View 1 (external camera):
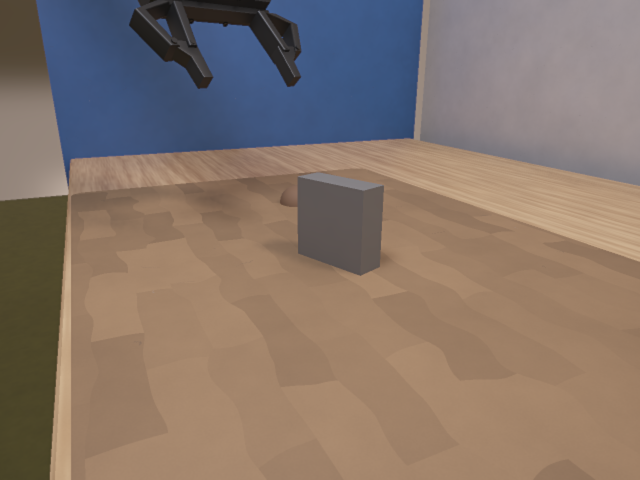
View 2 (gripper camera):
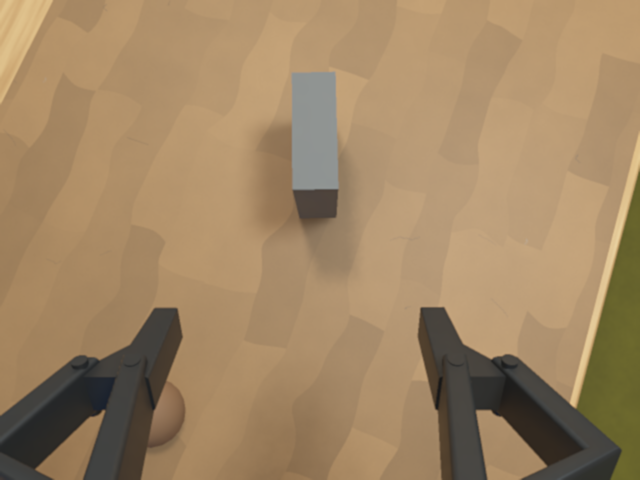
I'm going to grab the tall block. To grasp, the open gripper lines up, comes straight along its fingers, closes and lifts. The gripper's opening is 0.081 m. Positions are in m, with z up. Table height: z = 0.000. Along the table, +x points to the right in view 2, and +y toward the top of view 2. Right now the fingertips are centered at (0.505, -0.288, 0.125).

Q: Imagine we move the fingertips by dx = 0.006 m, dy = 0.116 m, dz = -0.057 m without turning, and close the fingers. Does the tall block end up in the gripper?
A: No.

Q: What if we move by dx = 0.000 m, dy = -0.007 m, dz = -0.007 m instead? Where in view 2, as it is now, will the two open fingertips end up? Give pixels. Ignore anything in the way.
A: (184, 343) and (416, 342)

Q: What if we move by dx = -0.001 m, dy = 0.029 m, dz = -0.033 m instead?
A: (203, 255) and (399, 254)

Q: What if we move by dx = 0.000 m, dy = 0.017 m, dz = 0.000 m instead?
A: (183, 272) and (416, 271)

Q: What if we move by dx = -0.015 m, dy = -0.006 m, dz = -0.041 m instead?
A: (171, 340) and (365, 339)
